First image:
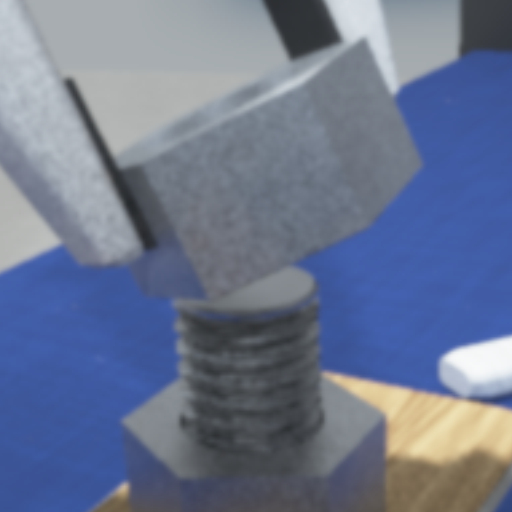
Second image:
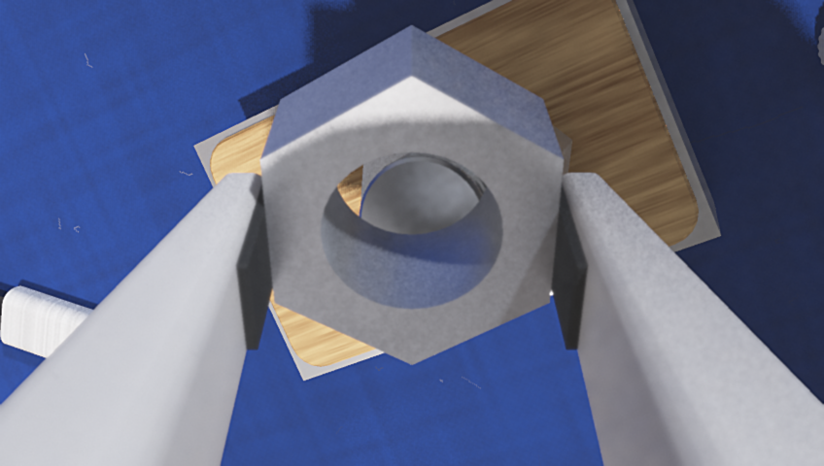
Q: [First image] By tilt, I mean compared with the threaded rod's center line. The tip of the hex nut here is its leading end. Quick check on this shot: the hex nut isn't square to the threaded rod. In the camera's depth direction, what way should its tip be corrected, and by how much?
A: Away from the camera, 5°
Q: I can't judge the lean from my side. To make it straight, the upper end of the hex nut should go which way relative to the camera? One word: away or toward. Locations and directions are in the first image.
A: toward
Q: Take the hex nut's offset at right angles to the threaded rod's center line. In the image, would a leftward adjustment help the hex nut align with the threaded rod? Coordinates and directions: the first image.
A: Yes
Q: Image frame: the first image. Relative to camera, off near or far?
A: Near
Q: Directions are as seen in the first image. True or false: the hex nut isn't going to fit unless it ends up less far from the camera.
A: False
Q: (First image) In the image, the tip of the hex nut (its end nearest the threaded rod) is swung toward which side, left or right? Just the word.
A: right
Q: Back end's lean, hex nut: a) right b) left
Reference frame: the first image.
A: b
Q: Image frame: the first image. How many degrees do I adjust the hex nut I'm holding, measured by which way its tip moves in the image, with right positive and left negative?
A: -23°
